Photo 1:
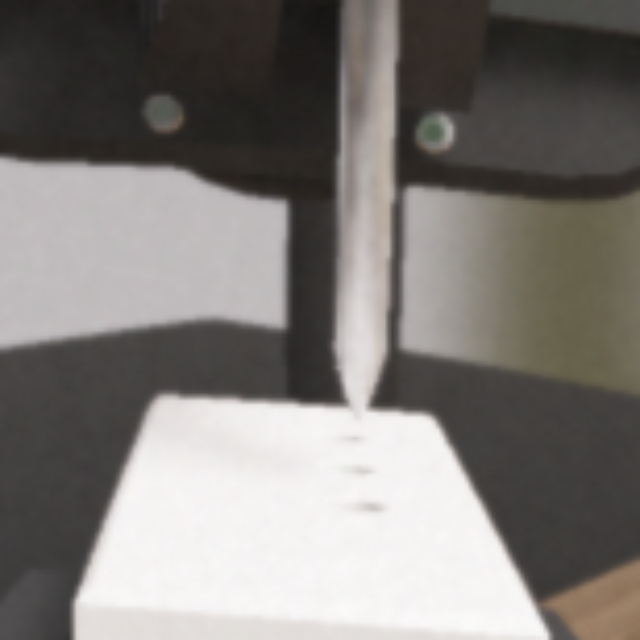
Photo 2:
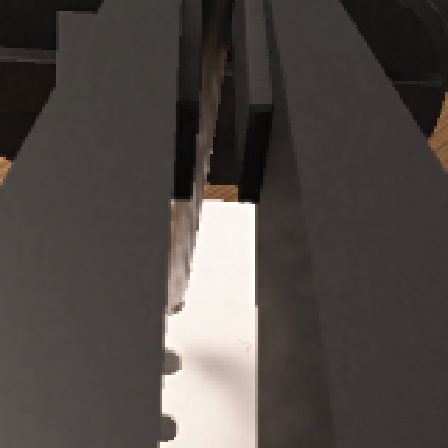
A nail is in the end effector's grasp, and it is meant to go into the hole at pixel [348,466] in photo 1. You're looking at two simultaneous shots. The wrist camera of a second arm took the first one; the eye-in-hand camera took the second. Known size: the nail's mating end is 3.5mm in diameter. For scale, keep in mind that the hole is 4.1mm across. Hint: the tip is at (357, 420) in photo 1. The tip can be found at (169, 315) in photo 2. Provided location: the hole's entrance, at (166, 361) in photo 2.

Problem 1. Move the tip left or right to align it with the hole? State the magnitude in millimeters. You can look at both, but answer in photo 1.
0.3 mm left
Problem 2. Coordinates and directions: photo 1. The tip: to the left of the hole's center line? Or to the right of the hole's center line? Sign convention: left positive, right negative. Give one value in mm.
-0.3
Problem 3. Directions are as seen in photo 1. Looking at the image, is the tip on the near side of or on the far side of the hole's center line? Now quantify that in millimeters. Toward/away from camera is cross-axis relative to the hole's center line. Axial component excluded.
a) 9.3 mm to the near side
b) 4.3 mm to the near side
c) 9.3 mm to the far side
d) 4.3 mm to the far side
b
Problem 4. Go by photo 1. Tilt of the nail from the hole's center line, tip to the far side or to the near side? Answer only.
Far side
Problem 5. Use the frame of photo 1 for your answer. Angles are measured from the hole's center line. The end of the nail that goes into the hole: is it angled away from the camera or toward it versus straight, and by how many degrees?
Away from the camera, 12.0°
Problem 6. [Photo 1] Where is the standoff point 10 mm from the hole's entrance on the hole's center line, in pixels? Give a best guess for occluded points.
(360, 336)
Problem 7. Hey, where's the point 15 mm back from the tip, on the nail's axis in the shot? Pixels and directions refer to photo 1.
(364, 218)
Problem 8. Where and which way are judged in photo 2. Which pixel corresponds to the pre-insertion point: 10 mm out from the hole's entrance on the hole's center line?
(170, 316)
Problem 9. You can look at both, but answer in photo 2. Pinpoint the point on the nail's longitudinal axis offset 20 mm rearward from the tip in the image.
(189, 189)
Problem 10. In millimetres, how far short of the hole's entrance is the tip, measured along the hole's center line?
4.6 mm
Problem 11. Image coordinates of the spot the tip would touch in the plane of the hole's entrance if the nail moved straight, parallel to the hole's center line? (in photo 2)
(168, 335)
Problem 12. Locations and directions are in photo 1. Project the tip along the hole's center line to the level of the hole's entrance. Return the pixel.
(352, 481)
